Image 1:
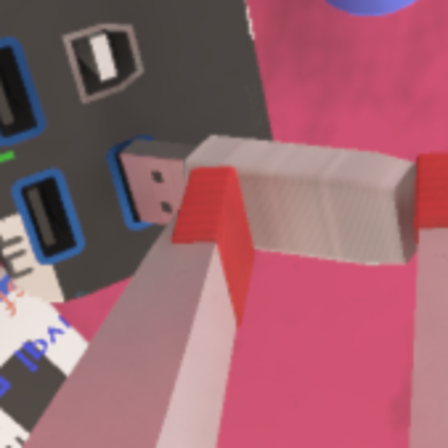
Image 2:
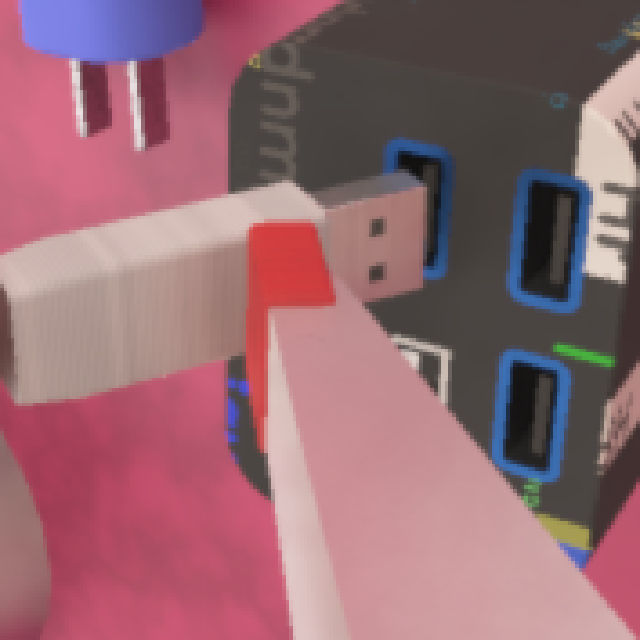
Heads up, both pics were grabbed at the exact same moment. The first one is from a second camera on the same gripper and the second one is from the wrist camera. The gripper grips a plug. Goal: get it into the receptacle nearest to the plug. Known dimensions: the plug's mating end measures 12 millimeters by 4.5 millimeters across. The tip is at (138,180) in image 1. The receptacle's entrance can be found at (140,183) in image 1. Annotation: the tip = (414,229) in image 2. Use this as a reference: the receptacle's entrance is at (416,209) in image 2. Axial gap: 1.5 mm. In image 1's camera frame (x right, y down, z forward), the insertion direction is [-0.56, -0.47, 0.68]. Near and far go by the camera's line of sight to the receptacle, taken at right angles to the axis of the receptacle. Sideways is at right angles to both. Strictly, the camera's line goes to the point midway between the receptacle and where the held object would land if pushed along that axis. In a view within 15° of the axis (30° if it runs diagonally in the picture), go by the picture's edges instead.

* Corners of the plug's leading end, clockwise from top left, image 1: (118,153), (135,137), (156,206), (140,221)
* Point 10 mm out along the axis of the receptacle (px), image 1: (166,211)
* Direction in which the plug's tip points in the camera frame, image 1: [-0.93, -0.13, 0.35]
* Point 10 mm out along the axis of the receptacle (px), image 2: (374,247)
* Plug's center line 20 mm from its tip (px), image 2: (239,273)
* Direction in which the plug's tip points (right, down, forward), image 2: [0.92, -0.22, 0.33]
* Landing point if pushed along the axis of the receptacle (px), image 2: (420,223)
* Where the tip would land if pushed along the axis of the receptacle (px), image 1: (134,176)

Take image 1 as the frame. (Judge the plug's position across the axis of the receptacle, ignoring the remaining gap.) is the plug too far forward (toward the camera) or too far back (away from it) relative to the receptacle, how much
too far forward, 1.6 mm

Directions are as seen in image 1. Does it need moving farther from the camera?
Yes.

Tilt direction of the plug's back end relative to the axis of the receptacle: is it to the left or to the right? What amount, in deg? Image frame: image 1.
Right, 32 degrees

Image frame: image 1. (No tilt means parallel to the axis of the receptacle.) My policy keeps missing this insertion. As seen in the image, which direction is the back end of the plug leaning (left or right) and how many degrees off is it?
Right, 32 degrees

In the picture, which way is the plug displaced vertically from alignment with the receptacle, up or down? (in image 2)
Down
